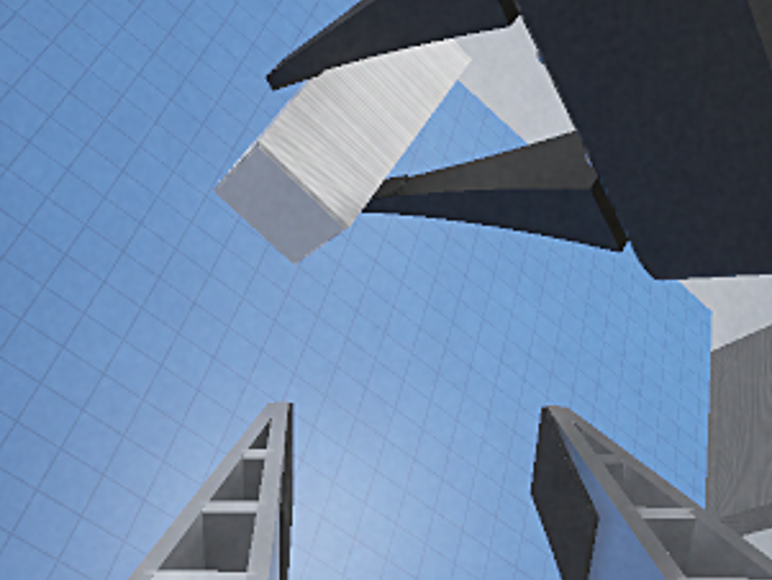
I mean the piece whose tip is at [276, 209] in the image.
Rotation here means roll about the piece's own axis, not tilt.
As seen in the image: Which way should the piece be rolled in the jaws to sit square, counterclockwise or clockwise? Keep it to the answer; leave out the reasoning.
Clockwise

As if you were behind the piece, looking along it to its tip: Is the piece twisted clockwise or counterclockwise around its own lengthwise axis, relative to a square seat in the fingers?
Clockwise

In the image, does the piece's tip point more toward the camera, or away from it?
Toward
